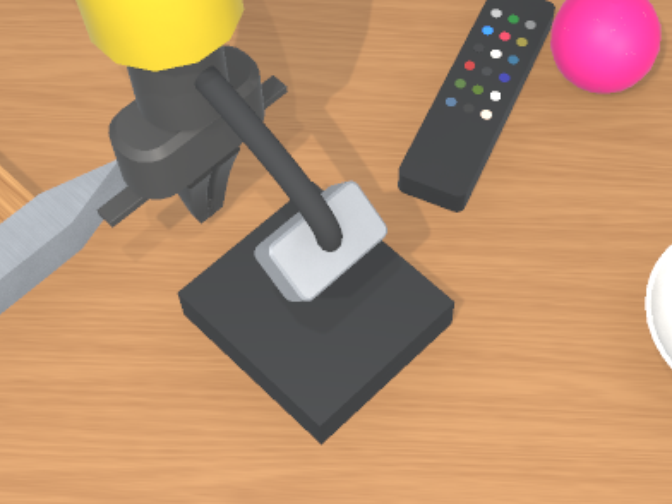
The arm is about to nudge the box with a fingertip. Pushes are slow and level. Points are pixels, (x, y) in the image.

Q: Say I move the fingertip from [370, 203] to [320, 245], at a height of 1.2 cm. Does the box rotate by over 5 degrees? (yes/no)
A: yes
